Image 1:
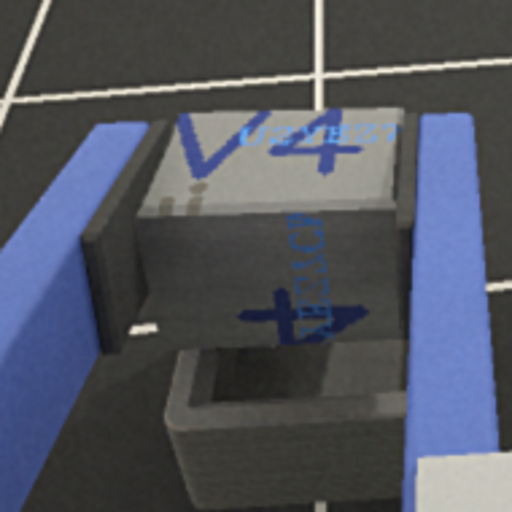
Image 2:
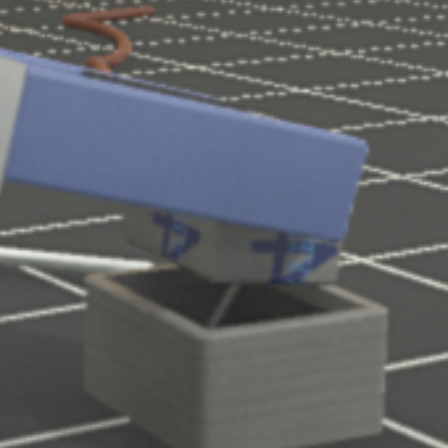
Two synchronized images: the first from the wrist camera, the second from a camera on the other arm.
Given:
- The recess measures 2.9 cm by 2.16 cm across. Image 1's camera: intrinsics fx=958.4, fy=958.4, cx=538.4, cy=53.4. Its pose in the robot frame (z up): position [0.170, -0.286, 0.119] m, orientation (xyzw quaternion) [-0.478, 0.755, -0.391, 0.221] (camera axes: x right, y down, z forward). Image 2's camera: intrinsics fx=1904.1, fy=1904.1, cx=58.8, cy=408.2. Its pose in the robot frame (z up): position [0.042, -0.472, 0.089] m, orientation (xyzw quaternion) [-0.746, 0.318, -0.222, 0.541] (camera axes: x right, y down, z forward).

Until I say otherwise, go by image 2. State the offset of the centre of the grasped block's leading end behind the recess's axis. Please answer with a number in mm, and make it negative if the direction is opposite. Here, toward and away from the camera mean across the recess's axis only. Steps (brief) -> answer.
Image 2: leading end at (224, 263), recess at (231, 291)
Image 1: leading end at (296, 289), recess at (338, 312)
Let g be the gap along the axis, d the offset away from image 2's camera, and s the offset to the right in image 2
s ≈ -1.1 mm
In image 2 it looks 4.1 mm out along the axis: 0.97 g + 0.26 d = 4.1
In image 1 it looks -4.8 mm across the axis (right is positive): -0.77 d + 0.64 s = -4.8
Solving: g = 2.8 mm, d = 5.3 mm
=> 5.3
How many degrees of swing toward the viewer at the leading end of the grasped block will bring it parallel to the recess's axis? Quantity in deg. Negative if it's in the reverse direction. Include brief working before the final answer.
If it were straight, the grasped block would be seen about 76° from end-on
It's seen about 80° from end-on
Its top leans 80 - 76 = 4° away from the viewer, so its leading end points toward the viewer
=> -4
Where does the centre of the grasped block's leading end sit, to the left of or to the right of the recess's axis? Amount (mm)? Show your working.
Leading end at (224, 263), recess at (231, 291)
Gap along the axis ≈ 2.9 mm
Pushed straight in, it lands at (223, 282)
Its miss has a component of 7.5 px to the left
Scale that way ≈ 6.86 px/mm
Offset = 7.5 / 6.86 = 1.1 mm
=> Left, 1.1 mm
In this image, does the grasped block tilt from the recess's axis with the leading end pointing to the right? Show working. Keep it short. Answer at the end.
Leading end at (224, 263)
10 mm back along its center line: (234, 196)
If it were straight, that would be at (225, 196)
The difference has a component of 9.4 px to the right
At about 6.89 px/mm, that's 9.4 / 6.89 = 1.4 mm
Its top leans asin(1.4 / 10) = 8° that way, so its leading end points to the left
=> No
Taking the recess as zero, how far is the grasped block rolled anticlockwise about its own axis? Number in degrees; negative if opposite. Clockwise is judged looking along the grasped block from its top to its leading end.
0
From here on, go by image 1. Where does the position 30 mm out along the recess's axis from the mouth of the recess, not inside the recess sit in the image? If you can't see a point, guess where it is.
(315, 138)
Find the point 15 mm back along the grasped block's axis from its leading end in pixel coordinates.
(285, 194)
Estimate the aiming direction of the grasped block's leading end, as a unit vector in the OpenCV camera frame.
[-0.03, 0.88, 0.47]
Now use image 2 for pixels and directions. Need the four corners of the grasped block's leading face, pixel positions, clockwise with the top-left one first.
(126, 241), (235, 247), (327, 286), (211, 281)
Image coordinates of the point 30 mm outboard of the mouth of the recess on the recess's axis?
(234, 84)
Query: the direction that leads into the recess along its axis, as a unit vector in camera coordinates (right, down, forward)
[0.01, 0.95, 0.32]
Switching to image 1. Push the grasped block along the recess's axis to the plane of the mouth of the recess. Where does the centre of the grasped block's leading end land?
(299, 304)
